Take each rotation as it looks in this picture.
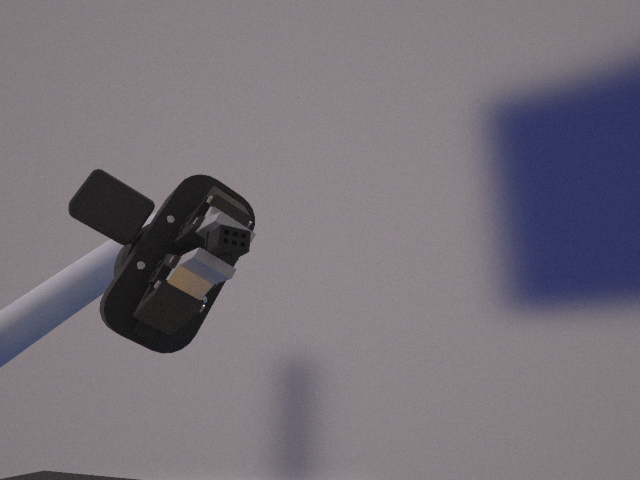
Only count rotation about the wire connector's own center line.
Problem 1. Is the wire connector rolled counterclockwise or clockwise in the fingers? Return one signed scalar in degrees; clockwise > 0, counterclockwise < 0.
-21
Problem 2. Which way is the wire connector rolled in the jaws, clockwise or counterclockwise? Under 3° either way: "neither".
Counterclockwise
